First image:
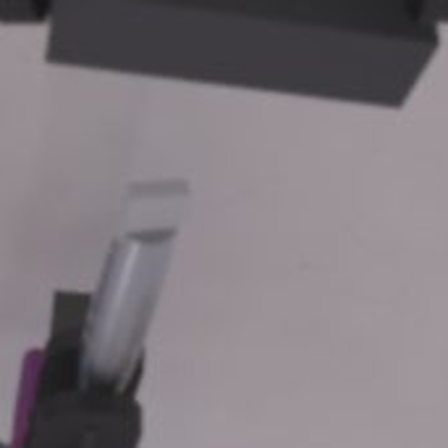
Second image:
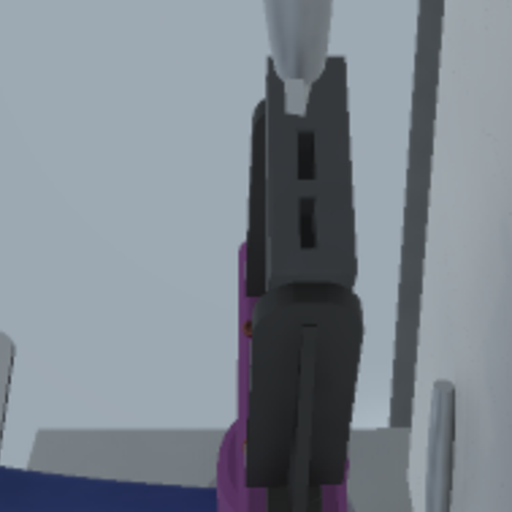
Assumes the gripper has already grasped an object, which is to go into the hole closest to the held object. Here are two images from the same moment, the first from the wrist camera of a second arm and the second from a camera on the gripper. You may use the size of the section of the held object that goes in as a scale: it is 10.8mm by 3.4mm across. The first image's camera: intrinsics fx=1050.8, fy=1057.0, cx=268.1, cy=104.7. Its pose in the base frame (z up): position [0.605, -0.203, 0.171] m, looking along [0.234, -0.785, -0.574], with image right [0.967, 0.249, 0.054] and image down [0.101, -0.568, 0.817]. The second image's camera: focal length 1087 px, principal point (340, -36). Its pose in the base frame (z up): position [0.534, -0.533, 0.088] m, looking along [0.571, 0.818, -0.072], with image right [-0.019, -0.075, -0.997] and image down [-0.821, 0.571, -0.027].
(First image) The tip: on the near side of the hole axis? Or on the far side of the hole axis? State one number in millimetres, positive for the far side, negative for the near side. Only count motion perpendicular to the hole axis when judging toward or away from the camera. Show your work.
The first image: tip at (159, 188), hole at (230, 44)
The second image: tip at (300, 89), hole at (306, 154)
Let g be the gap along the axis, d the offset away from the first image's camera, and s the offset to the right in the first image
s ≈ -3.0 mm
In the first image it looks 26.8 mm out along the axis: 0.64 g - 0.76 d - 0.01 s = 26.8
In the second image it looks -2.6 mm across the axis (right is positive): 0.92 d - 0.4 s = -2.6
Solving: g = 36.9 mm, d = -4.1 mm
=> -4.1
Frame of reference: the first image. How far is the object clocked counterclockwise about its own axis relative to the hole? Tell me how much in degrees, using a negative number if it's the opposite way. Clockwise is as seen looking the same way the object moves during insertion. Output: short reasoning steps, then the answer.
Across its tip, its midline runs from (130, 190) to (189, 186)
Matched to the hole, that would run from (129, 185) to (189, 191)
So it's rolled about 12° clockwise
=> -12
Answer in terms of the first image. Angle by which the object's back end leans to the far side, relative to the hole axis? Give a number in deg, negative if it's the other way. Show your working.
Tip at (159, 188)
50 mm back along its center line: (118, 325)
If it were straight, that would be at (119, 310)
The difference has a component of 14.8 px to the near side
At about 4.59 px/mm, that's 14.8 / 4.59 = 3.2 mm
Its back end leans asin(3.2 / 50) = 4° that way, so its tip points to the far side
=> -4
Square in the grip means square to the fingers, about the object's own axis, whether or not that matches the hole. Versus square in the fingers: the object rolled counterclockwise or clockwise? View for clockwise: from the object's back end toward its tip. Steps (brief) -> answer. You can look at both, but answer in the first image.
Across its tip, its midline runs from (130, 190) to (189, 186)
Square in the fingers, that would run from (129, 185) to (189, 191)
So it's rolled about 12° clockwise
=> clockwise
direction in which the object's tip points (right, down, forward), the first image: [0.25, -0.61, -0.75]
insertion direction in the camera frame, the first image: [0.25, -0.56, -0.79]
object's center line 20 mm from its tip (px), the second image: (299, 33)
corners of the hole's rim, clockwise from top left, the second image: (297, 131), (313, 131), (315, 178), (298, 178)
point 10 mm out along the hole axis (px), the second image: (309, 133)
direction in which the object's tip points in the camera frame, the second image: [-0.02, 0.57, 0.82]
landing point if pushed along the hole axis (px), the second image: (291, 172)
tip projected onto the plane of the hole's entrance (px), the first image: (203, 58)
